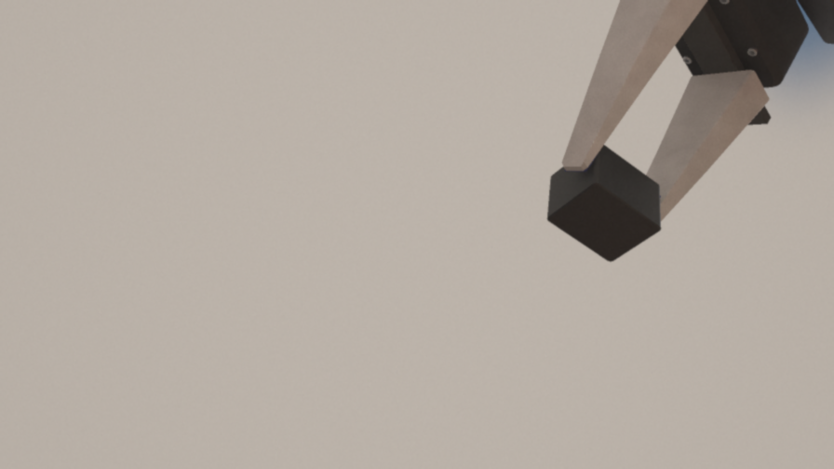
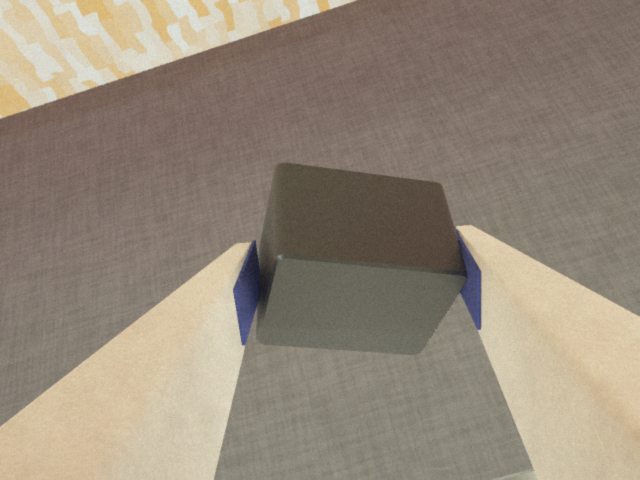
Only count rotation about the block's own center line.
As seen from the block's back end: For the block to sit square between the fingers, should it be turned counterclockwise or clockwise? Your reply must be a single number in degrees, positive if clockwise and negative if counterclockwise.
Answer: -18
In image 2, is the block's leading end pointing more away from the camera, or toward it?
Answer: away
